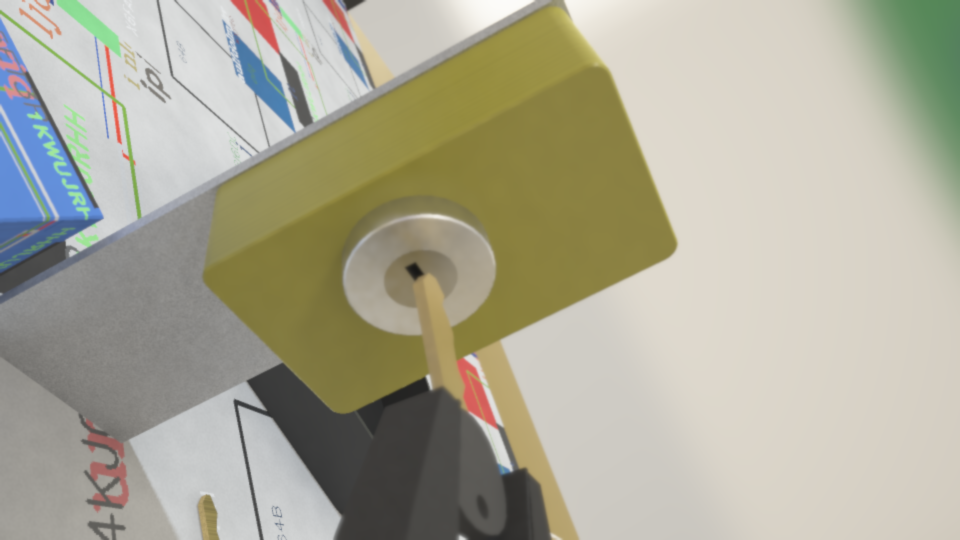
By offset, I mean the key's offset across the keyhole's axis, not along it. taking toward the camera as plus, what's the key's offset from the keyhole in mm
+4.7 mm
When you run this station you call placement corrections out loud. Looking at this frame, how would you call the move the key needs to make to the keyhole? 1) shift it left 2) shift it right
1
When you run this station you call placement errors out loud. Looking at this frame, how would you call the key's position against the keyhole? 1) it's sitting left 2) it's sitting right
2
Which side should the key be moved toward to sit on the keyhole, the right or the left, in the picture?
left
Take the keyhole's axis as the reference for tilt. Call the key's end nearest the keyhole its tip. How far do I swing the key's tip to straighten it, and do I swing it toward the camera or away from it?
19°, away from the camera
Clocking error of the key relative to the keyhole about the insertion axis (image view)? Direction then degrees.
CCW 5 deg
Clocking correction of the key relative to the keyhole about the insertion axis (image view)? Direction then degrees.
CW 5 deg
